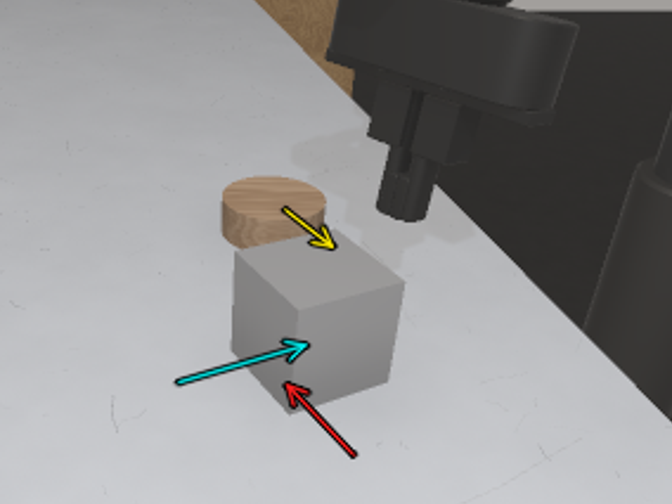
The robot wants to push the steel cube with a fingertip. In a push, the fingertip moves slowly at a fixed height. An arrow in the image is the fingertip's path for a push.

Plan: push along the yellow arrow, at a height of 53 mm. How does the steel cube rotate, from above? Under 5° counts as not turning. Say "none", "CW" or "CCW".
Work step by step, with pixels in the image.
The push goes from (285, 209) to (332, 246).
In the image, it goes mostly right.
The center of mass is at (313, 318). Projected to the push's height, it's at (317, 274).
The push's line passes above the center of mass.
Pushing right, above the center of mass, turns it clockwise.
Answer: CW
